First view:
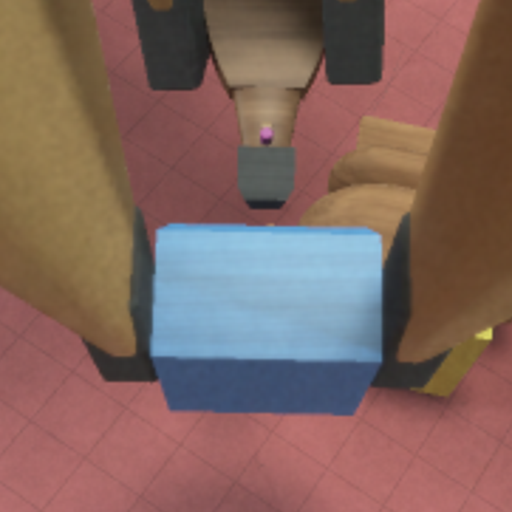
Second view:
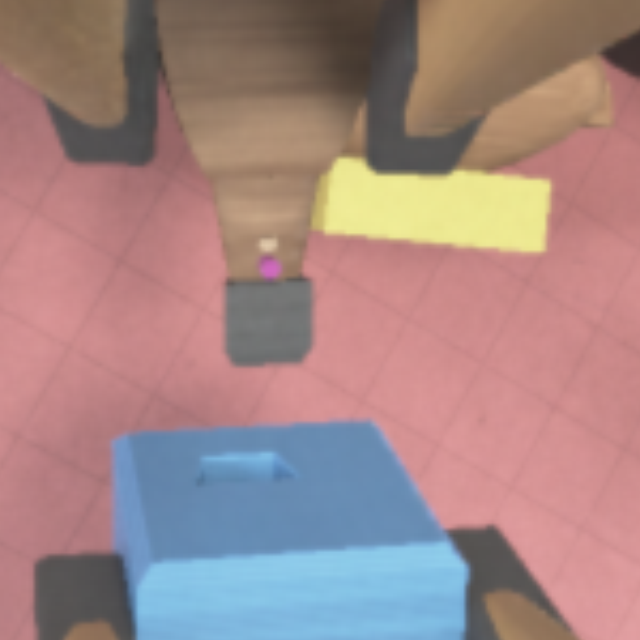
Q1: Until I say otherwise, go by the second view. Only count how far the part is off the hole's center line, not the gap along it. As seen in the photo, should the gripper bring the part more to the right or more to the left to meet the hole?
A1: It should bring it more to the left.
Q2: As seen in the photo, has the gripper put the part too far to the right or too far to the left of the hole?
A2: It has put it too far to the right.
